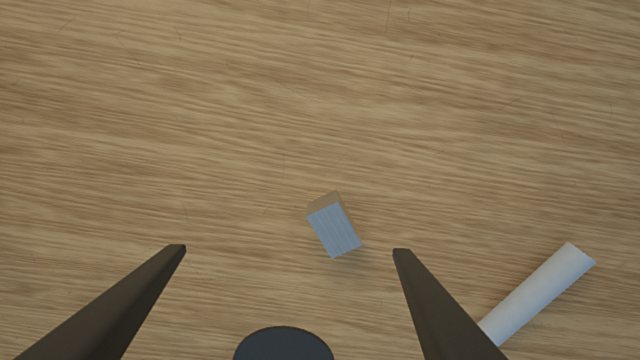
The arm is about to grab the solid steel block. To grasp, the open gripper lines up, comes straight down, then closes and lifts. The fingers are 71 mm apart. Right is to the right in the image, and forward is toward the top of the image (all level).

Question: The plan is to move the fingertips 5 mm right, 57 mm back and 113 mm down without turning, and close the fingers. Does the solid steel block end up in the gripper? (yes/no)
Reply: yes

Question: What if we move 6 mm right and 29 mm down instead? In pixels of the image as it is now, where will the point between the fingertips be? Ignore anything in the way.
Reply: [309, 213]

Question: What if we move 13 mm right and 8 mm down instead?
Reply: [327, 237]

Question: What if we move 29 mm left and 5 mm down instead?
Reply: [209, 242]

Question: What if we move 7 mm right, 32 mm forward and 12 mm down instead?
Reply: [310, 150]

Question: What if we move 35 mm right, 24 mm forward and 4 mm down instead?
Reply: [393, 180]

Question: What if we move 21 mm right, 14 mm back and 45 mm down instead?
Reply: [341, 223]

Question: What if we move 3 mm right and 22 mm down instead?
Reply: [301, 220]
